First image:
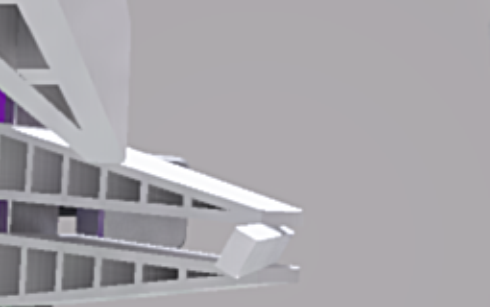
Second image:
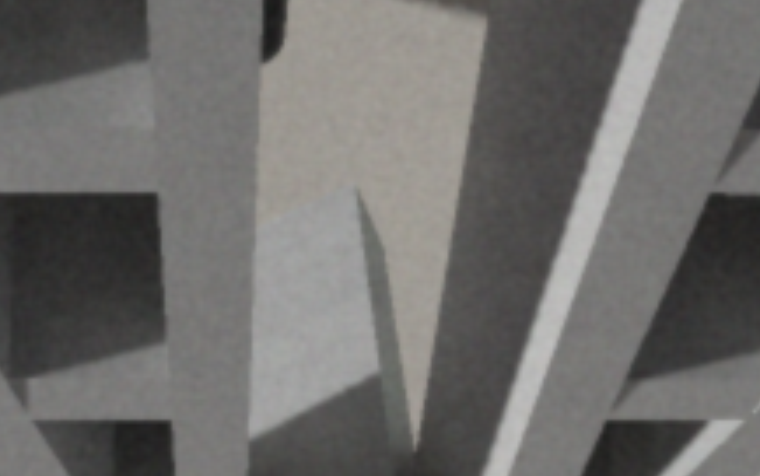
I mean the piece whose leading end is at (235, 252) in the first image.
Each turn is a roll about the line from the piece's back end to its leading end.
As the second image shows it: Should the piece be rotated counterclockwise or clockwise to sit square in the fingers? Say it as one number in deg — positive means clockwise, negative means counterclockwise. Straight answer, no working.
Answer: +25.8

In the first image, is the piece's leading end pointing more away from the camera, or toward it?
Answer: toward

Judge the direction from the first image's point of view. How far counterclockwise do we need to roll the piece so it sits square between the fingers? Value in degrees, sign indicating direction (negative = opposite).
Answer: +25.8
